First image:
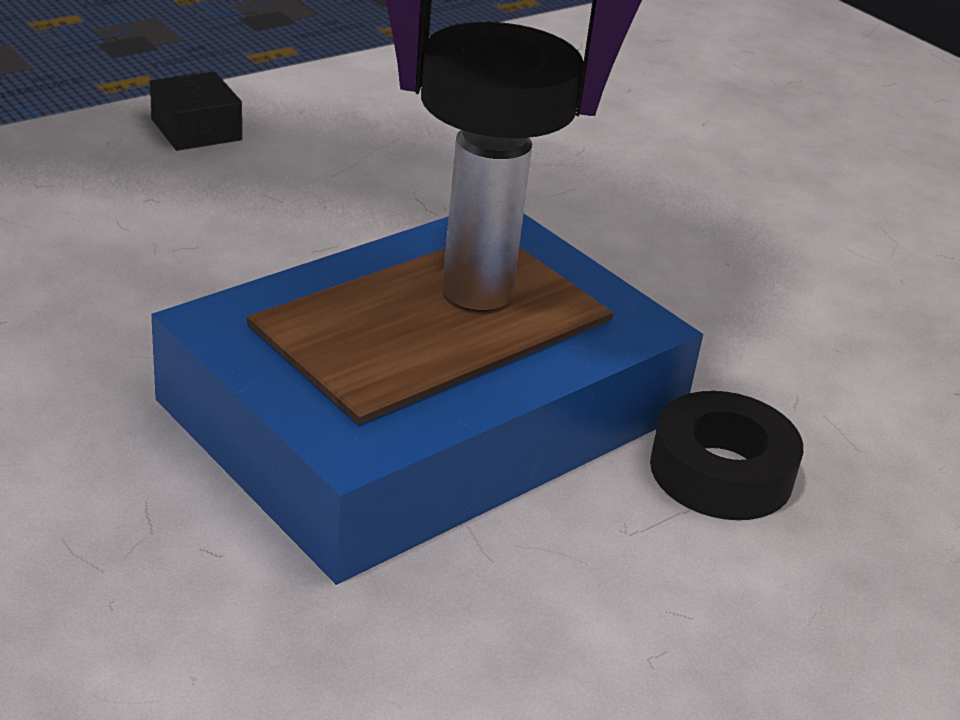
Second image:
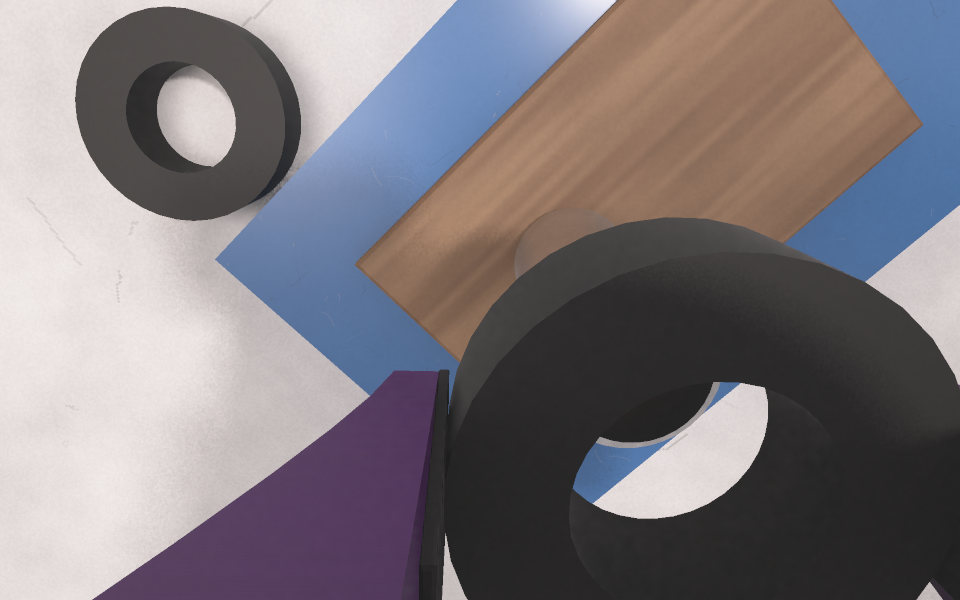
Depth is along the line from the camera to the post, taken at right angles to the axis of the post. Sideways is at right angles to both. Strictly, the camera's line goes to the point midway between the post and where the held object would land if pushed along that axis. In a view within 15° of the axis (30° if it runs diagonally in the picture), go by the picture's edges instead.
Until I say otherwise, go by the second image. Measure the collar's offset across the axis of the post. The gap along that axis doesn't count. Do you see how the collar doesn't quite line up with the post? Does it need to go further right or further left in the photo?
It needs to go further right.
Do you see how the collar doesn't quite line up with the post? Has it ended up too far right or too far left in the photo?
It's ended up too far left.
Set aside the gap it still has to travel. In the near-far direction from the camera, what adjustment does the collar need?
Move it nearer the camera.
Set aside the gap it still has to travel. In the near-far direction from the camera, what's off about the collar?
It's too far from the camera.
